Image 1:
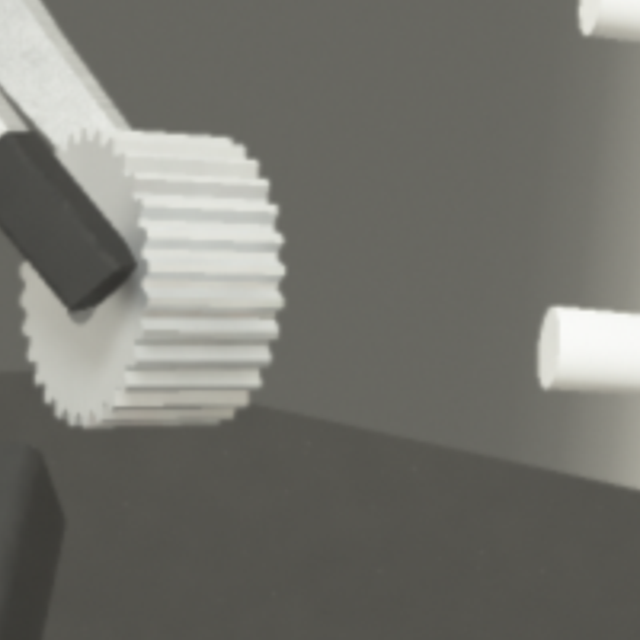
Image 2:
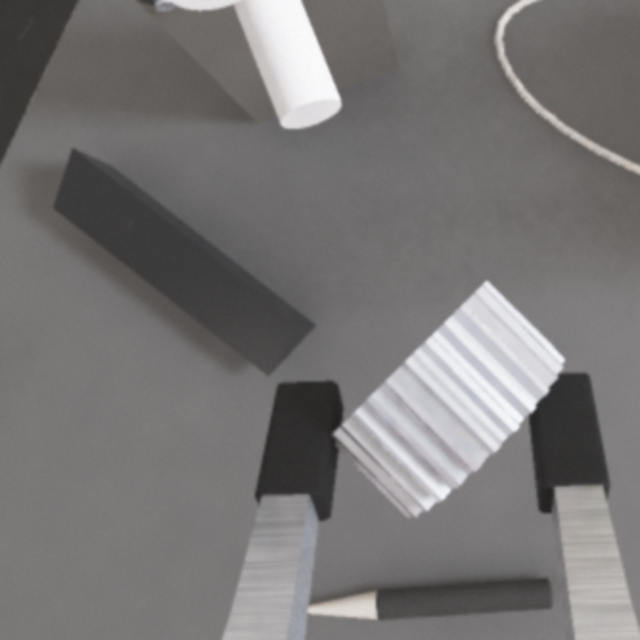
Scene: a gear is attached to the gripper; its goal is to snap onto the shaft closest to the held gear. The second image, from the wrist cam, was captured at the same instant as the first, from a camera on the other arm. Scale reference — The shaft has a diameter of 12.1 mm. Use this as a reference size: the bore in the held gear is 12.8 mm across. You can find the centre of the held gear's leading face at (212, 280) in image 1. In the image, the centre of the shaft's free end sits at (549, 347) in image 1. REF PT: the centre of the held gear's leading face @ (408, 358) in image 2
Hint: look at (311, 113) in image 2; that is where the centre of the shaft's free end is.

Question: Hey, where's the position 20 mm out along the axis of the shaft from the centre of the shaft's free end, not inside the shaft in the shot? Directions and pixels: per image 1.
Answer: (416, 335)
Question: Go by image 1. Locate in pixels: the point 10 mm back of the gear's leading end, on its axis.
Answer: (146, 278)
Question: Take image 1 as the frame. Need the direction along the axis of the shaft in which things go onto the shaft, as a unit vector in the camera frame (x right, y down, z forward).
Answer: [0.95, 0.10, 0.28]
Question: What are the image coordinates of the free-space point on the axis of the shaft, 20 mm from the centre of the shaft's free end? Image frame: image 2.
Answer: (350, 211)
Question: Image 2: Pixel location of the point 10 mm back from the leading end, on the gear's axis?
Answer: (447, 397)
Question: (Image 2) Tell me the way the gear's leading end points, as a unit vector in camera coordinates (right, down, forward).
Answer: [-0.70, -0.71, -0.01]
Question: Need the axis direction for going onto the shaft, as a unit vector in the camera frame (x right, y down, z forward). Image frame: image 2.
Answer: [-0.37, -0.93, 0.01]
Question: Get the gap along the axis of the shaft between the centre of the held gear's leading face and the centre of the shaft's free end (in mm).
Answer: 50.0 mm
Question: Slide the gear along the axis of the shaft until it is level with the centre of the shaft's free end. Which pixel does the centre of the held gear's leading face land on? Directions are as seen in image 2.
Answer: (306, 104)
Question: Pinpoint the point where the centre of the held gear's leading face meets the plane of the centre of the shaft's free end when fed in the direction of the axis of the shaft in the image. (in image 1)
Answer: (554, 312)
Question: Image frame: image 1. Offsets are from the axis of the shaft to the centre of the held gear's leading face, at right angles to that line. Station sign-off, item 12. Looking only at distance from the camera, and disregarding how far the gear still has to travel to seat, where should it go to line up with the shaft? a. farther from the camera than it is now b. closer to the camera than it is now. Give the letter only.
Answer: a
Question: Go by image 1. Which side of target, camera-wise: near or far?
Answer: Near.
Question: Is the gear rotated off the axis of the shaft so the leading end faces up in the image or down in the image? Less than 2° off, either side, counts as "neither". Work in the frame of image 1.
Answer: Up
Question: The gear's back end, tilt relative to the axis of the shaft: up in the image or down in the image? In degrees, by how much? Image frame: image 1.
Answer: Down, 4°
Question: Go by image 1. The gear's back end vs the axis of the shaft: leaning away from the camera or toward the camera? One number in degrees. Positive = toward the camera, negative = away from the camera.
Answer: +23
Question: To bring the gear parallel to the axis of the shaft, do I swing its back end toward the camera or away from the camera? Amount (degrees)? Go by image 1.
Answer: Away, 23°
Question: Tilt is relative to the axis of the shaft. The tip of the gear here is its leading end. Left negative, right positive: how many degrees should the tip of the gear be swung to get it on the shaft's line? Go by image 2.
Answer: 23°
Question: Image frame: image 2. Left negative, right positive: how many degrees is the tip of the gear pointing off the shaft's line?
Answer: -23°
